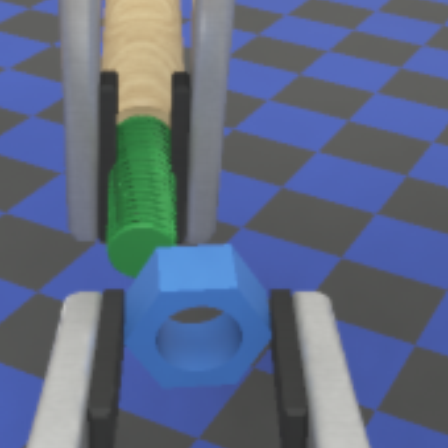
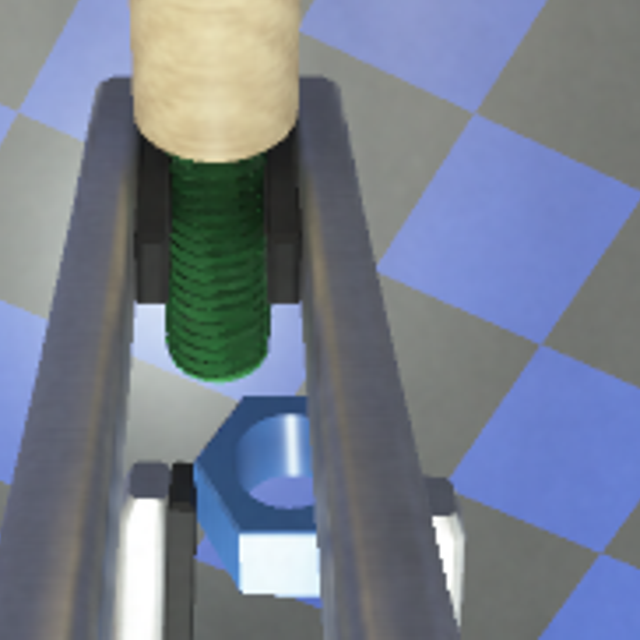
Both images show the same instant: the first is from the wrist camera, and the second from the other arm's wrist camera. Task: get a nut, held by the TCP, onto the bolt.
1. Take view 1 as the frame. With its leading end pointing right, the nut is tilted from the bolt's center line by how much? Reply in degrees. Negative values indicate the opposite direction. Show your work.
Leading end at (194, 292)
10 mm back along its center line: (201, 362)
If it were straight, that would be at (197, 363)
The difference has a component of 4.2 px right
At about 10.38 px/mm, that's 4.2 / 10.38 = 0.4 mm
Its back end leans asin(0.4 / 10) = 2° that way, so its leading end points left
Final answer: -2

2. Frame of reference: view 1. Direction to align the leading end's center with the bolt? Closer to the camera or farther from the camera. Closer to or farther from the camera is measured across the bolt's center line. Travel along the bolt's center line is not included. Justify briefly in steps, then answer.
View 1: leading end at (194, 292), bolt at (142, 253)
View 2: leading end at (289, 460), bolt at (218, 344)
Let g be the gap along the axis, d the offset away from view 1's camera, and s the offset to the right in view 1
s ≈ 5.4 mm
In view 1 it looks 4.0 mm out along the axis: 0.64 g + 0.77 d - 0.02 s = 4.0
In view 2 it looks 8.4 mm out along the axis: 0.69 g - 0.73 d + 0.04 s = 8.4
Solving: g = 9.3 mm, d = -2.4 mm
Final answer: Farther
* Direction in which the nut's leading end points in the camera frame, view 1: [-0.06, -0.54, 0.84]
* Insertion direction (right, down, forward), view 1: [-0.02, -0.54, 0.84]
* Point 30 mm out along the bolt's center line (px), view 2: (221, 606)
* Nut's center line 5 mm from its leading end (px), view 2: (291, 505)
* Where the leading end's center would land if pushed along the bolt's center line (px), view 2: (291, 371)
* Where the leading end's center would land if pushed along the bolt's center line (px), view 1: (191, 234)

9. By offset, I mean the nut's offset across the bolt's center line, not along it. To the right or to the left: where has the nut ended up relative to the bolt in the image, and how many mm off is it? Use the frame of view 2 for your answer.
To the right, 5.4 mm
